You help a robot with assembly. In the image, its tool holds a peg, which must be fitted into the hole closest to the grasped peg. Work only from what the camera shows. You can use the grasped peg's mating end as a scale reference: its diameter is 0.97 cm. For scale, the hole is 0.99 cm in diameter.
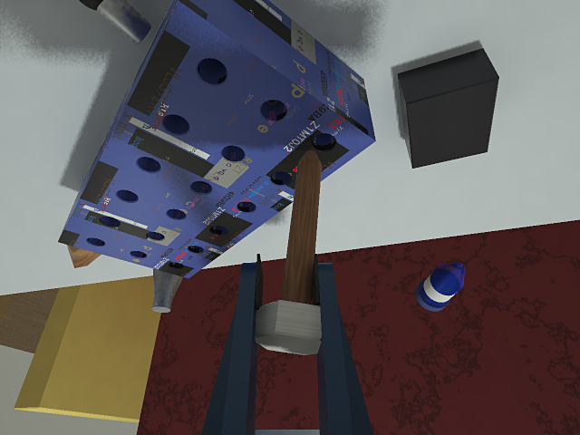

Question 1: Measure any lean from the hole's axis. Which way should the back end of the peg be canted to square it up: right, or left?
It should be canted right.
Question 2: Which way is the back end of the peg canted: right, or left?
It's canted left.
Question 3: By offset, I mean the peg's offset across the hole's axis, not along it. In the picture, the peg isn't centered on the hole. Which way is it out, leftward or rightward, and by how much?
Leftward, 6 mm
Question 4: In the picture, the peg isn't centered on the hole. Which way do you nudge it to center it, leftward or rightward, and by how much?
Rightward, 6 mm
